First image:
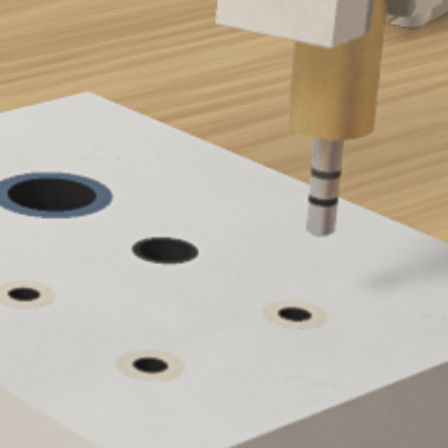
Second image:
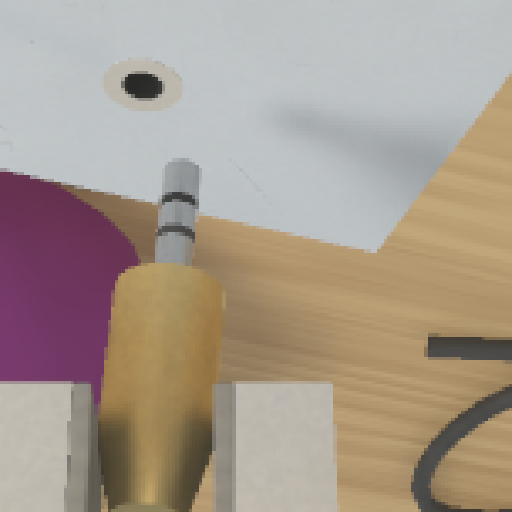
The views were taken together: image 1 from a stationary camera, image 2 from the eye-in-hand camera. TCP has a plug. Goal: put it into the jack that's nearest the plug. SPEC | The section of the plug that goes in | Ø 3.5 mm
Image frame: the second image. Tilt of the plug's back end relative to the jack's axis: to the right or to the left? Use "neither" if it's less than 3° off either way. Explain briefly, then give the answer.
Tip at (182, 166)
30 mm back along its center line: (153, 453)
If it were straight, that would be at (156, 453)
The difference has a component of 2.9 px to the left
At about 11.76 px/mm, that's 2.9 / 11.76 = 0.2 mm
Its back end leans asin(0.2 / 30) = 0° that way
Answer: neither
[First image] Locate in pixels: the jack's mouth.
(294, 314)
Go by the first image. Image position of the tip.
(320, 233)
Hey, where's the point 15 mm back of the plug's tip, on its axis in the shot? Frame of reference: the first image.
(331, 116)
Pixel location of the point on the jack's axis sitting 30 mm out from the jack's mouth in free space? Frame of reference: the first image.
(317, 79)
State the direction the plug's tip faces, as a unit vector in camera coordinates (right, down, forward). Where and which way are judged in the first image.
[-0.01, 0.91, 0.43]
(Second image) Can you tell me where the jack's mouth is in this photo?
(142, 85)
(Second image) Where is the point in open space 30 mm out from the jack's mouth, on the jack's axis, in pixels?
(113, 355)
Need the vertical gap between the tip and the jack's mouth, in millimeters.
9.3 mm
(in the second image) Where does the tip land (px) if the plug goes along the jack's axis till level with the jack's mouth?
(189, 88)
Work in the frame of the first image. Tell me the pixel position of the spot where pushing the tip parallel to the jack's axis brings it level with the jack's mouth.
(313, 302)
